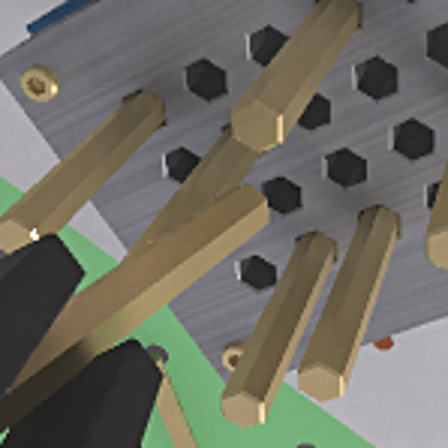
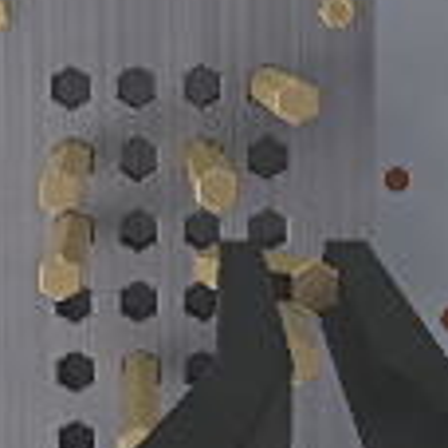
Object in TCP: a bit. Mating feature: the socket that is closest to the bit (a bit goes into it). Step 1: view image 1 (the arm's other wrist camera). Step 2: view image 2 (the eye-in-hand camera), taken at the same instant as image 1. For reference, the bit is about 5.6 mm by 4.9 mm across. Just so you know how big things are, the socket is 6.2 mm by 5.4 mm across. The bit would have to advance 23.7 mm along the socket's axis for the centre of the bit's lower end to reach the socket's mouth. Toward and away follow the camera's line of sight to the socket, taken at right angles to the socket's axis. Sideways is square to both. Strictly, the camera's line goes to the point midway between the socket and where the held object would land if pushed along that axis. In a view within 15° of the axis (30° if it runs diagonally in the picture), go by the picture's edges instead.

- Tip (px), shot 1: [250, 205]
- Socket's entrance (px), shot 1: [308, 110]
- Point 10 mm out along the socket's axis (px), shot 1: [285, 146]
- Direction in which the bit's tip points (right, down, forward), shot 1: [0.38, -0.30, 0.88]
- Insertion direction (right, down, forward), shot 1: [0.16, -0.42, 0.90]
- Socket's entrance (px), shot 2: [203, 230]
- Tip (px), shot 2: [213, 266]
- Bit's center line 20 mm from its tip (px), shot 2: [260, 276]
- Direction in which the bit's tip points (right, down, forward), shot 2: [-0.18, 0.07, 0.98]
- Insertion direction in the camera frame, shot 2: [0.02, -0.08, 1.00]
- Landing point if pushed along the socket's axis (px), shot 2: [202, 232]
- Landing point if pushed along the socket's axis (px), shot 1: [309, 111]
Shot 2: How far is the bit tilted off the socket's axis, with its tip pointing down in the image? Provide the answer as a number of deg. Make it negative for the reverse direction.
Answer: +9
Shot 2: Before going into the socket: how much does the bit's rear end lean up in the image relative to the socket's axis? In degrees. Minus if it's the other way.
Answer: +9
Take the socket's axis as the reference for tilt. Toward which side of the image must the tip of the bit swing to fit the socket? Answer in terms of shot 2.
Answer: Right
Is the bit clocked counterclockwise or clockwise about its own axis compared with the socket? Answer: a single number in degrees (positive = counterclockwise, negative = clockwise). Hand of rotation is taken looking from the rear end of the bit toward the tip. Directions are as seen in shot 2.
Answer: 0
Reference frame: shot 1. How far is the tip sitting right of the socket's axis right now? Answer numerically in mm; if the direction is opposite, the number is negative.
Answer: +0.2
